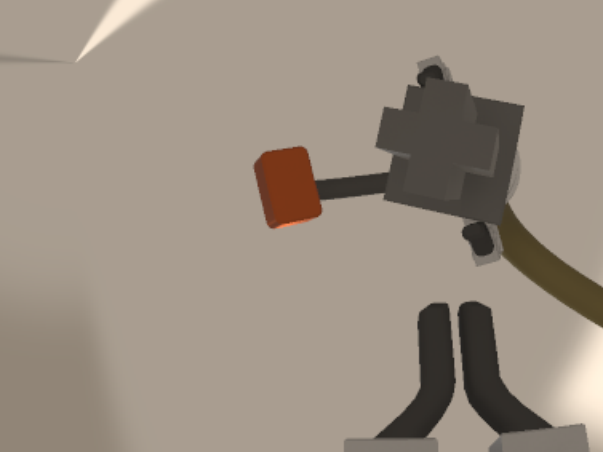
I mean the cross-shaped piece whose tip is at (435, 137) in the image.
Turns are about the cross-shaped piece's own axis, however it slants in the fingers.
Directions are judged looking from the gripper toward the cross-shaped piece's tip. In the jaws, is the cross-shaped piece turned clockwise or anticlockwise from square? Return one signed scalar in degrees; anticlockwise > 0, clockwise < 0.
+28
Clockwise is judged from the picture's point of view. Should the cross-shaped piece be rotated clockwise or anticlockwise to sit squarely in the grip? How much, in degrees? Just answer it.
28 deg anticlockwise
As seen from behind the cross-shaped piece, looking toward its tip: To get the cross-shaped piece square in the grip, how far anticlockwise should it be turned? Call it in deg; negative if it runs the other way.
-28
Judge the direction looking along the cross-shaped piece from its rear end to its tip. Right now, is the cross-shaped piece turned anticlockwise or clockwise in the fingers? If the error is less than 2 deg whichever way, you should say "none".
Anticlockwise
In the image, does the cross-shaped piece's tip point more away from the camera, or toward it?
Toward
